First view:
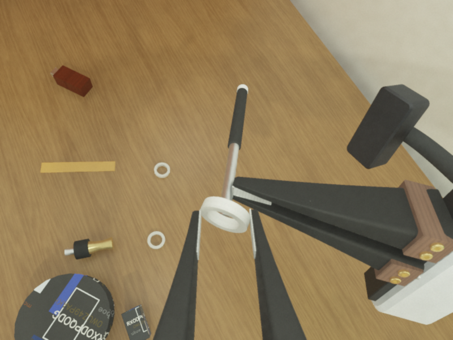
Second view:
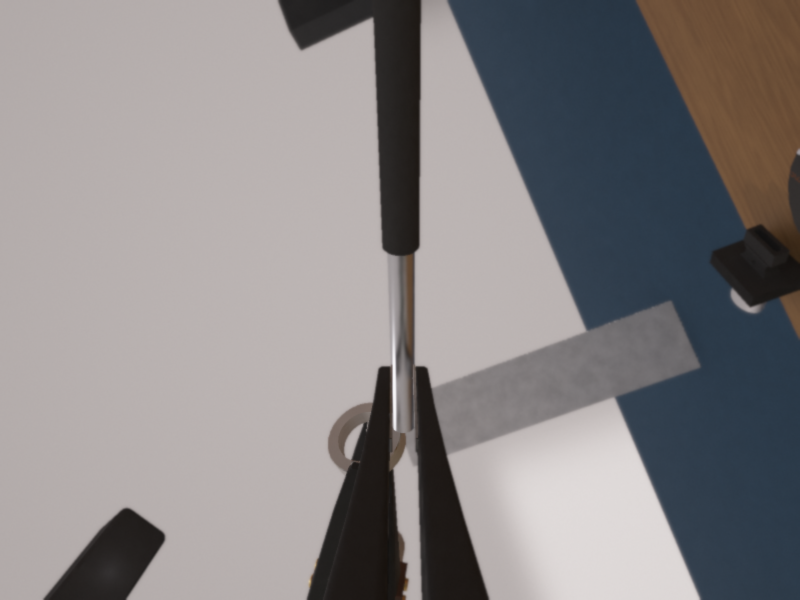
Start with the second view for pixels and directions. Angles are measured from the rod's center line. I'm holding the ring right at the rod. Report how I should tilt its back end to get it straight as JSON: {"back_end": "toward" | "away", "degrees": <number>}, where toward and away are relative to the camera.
{"back_end": "toward", "degrees": 13}
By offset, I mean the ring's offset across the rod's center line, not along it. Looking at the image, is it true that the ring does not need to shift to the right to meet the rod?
No
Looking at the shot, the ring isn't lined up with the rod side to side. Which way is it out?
Left
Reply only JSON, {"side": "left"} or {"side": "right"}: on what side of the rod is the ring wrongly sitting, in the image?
{"side": "left"}
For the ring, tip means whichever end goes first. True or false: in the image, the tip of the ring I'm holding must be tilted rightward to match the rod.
True
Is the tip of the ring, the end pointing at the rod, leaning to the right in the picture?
No
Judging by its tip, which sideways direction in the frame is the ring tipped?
Left
